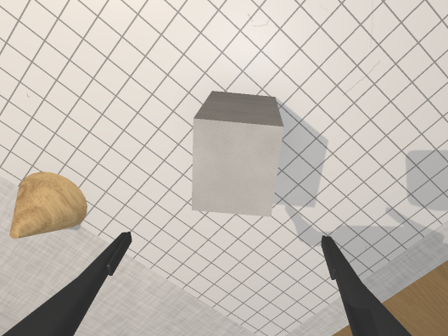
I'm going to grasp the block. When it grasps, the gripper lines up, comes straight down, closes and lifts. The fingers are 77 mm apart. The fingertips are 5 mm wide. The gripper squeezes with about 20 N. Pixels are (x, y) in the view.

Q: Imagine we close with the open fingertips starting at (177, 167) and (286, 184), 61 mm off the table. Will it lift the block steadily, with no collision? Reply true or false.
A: true
